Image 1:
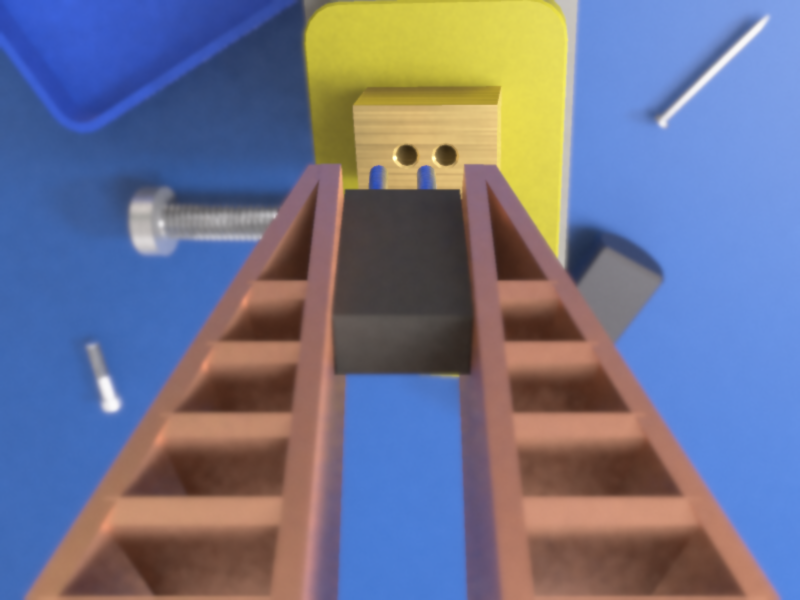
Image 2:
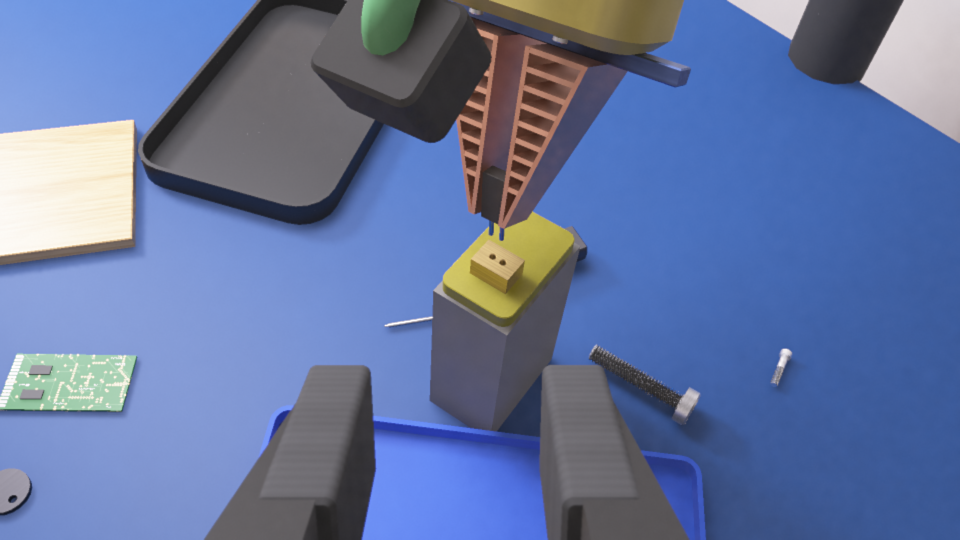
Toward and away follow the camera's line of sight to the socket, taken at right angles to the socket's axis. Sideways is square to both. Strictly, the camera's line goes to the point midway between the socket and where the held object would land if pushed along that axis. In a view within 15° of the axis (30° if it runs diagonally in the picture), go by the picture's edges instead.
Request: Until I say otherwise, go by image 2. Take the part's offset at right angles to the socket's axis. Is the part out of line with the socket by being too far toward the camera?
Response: Yes
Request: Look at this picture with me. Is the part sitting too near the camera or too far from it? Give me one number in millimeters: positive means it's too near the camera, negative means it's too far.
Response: +3.5 mm
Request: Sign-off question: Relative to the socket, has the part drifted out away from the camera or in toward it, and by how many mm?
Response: In toward the camera, 3.5 mm
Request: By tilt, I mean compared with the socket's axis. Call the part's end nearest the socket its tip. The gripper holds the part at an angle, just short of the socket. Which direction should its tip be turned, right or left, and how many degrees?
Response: Left, 3 degrees
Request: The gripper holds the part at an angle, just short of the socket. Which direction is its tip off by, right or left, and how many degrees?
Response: Right, 3 degrees
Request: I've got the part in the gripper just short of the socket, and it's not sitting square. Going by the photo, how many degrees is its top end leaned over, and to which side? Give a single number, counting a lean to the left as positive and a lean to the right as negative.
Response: 3°
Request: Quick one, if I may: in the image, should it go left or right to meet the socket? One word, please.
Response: right
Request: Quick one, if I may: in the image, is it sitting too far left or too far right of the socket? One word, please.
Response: left
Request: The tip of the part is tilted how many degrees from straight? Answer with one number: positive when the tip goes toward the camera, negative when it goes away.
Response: +12°
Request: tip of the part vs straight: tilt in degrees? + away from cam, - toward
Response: -12°
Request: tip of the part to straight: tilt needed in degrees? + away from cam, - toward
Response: +12°
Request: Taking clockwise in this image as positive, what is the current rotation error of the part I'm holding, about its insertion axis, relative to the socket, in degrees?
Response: +3°
